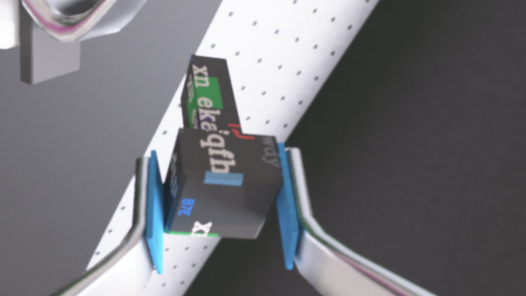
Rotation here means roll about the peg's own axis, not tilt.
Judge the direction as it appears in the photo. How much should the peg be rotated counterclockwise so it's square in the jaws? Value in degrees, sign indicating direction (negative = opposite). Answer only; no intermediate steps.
16

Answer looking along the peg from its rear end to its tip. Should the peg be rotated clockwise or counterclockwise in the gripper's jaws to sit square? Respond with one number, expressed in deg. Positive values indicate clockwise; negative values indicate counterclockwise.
-16
